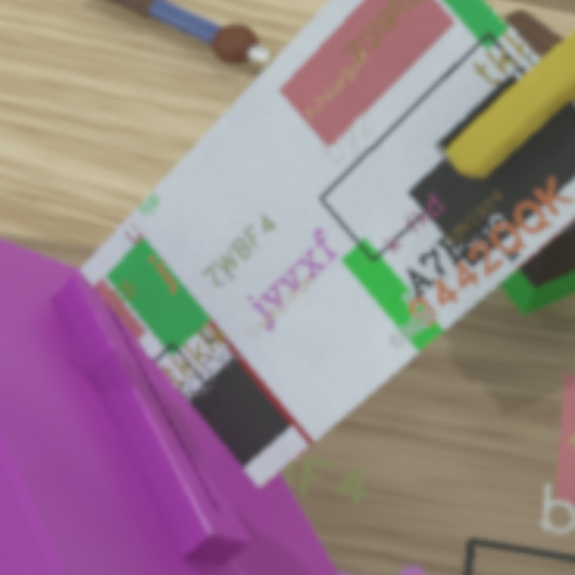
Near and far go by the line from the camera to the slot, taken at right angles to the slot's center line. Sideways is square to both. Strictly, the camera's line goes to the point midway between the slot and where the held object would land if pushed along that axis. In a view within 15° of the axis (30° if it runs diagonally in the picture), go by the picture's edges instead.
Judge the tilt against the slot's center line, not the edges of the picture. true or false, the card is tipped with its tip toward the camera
false
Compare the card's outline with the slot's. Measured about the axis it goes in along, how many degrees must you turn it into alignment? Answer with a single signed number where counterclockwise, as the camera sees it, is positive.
-25 degrees
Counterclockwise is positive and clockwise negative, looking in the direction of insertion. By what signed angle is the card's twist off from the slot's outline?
+25°
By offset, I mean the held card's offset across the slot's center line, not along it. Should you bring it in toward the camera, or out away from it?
Out away from it
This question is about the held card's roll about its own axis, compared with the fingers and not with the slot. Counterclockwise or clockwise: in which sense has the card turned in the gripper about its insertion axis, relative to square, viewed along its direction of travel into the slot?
Counterclockwise
